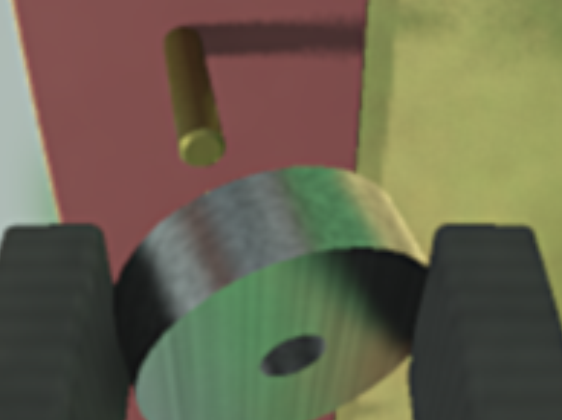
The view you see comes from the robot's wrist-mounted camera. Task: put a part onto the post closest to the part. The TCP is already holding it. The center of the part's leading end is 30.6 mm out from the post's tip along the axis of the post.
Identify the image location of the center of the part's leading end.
[257, 276]
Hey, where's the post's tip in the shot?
[202, 151]
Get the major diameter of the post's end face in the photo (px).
37 px
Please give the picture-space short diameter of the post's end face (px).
29 px
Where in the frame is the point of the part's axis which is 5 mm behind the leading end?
[275, 316]
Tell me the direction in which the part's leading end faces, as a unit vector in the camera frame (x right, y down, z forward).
[-0.34, -0.81, 0.48]
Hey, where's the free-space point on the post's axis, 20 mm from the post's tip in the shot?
[223, 255]
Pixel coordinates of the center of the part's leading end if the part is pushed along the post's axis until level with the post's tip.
[218, 107]
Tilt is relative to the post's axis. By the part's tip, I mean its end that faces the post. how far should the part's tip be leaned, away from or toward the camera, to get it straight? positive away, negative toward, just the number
+9°
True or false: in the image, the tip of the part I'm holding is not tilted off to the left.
False
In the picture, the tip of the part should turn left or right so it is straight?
right
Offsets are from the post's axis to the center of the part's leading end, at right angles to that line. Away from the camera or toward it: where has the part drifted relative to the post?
Toward it
